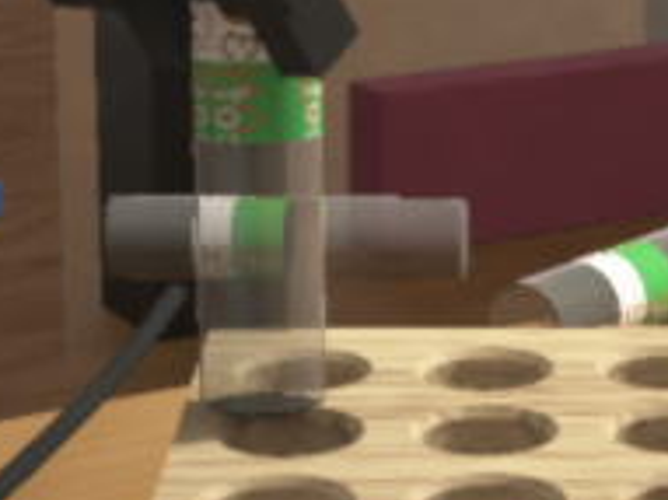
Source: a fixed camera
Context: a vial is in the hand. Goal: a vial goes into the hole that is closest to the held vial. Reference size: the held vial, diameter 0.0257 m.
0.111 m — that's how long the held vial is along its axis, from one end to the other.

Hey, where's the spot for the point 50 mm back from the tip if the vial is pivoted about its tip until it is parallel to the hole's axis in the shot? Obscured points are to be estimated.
(259, 167)
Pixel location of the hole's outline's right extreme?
(355, 428)
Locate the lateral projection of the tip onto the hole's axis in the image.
(289, 424)
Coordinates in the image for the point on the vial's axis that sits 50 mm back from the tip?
(258, 162)
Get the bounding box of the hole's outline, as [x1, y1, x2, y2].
[223, 409, 355, 453]
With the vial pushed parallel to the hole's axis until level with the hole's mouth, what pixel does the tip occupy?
(263, 411)
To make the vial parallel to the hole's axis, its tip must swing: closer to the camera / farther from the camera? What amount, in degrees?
farther, 6 deg
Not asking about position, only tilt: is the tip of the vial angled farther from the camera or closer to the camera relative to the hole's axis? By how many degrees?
closer, 6 deg
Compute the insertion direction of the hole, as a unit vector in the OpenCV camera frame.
[0.00, 0.98, 0.18]
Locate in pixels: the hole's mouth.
(289, 430)
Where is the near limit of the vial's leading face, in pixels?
(263, 416)
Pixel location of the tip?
(263, 404)
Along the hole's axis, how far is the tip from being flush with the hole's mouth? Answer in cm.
0.1 cm
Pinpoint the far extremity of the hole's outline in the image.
(289, 409)
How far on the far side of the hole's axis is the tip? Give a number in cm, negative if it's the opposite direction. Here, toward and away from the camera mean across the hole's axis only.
1.3
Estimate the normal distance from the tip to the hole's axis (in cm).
1.4 cm
